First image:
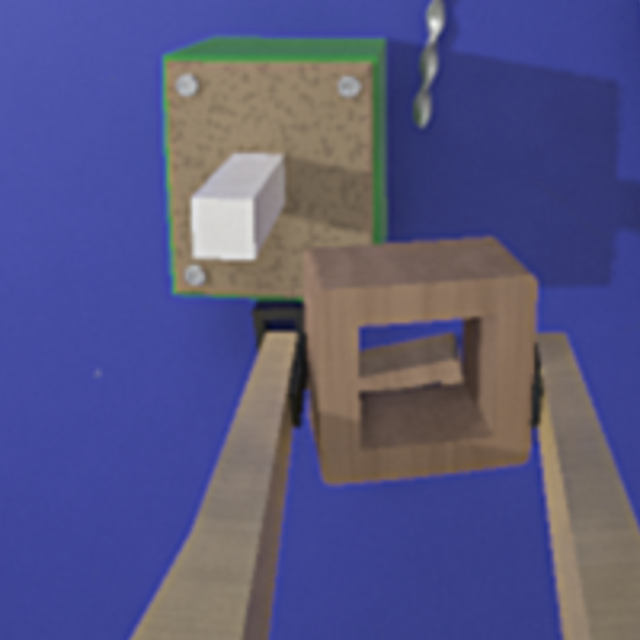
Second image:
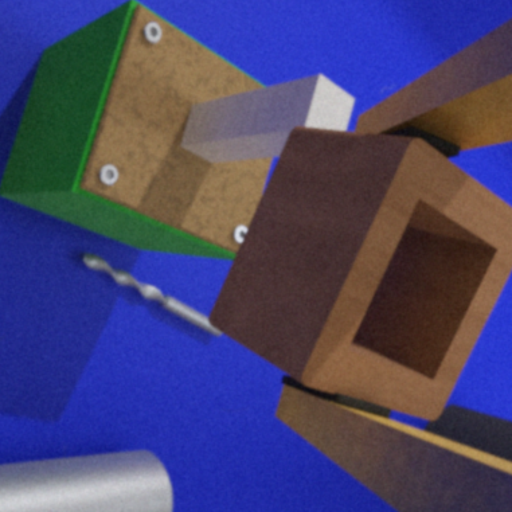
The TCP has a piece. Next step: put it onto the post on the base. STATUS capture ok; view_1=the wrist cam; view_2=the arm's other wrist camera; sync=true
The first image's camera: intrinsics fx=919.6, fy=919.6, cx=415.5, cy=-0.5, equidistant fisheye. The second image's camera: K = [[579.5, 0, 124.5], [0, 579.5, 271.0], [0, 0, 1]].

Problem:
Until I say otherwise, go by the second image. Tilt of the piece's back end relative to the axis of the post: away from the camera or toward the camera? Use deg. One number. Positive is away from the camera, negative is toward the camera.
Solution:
-5
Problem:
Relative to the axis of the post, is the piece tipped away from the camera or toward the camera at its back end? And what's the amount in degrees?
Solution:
toward, 5°
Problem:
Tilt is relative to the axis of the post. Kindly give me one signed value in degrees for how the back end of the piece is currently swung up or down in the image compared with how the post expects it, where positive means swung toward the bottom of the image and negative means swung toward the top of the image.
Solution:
+11°
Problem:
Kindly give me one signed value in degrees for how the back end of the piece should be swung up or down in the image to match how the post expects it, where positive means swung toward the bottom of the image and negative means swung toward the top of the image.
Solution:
-11°
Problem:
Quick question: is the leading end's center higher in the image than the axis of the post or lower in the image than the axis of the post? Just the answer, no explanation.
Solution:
lower
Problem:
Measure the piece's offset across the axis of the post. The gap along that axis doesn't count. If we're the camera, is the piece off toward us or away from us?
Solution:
toward us
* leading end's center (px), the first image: (402, 333)
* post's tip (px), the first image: (222, 229)
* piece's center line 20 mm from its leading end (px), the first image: (426, 380)
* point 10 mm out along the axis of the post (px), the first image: (211, 244)
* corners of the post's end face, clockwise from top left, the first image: (191, 198), (252, 200), (254, 259), (194, 257)
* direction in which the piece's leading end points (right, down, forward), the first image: [-0.20, -0.04, 0.98]
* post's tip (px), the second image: (330, 112)
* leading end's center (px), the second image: (316, 257)
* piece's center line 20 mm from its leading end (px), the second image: (418, 293)
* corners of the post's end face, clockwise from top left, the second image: (320, 73), (354, 99), (340, 150), (304, 127)
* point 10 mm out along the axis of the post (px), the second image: (371, 106)
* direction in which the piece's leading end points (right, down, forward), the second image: [-0.45, -0.29, 0.85]
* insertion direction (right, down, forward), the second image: [-0.52, -0.09, 0.85]
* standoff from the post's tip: 0.0186 m
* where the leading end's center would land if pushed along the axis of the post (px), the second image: (242, 250)
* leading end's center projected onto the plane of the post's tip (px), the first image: (404, 297)
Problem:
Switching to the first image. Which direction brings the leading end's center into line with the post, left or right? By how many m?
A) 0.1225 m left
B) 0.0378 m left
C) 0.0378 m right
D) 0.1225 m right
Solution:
B
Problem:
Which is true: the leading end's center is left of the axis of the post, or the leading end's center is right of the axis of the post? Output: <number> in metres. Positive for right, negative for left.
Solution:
0.0378
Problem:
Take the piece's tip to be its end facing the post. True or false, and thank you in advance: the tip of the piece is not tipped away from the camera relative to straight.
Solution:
False
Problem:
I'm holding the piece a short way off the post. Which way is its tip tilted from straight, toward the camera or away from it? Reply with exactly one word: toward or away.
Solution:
away
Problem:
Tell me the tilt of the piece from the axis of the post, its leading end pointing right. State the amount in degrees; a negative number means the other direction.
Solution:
-11
